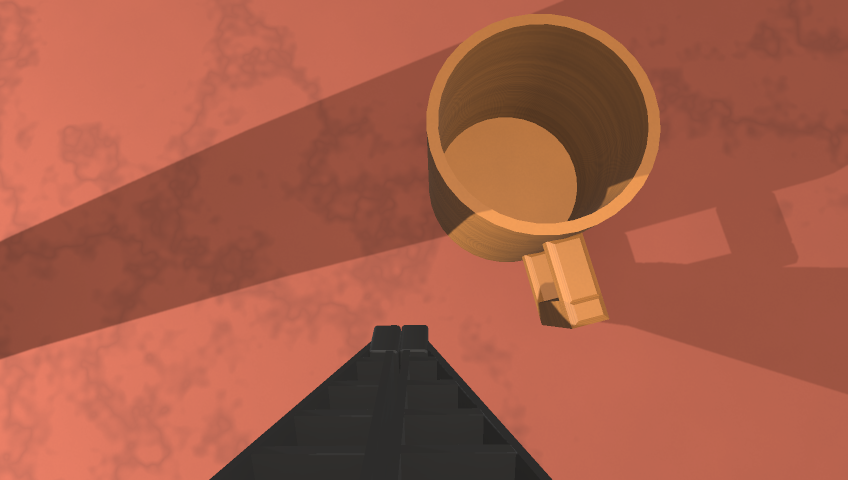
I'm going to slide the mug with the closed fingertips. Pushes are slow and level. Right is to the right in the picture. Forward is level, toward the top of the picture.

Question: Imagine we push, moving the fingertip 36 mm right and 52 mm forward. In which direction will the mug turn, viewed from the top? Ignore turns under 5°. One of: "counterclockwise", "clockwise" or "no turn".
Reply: no turn

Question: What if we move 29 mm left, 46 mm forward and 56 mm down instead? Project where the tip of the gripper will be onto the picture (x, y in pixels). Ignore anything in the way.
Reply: (344, 235)

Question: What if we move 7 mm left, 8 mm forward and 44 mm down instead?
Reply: (392, 324)

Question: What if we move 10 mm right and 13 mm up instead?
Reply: (433, 357)

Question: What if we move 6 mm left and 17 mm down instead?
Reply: (387, 349)

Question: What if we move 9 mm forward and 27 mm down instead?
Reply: (407, 321)

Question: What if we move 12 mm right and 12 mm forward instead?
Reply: (439, 314)
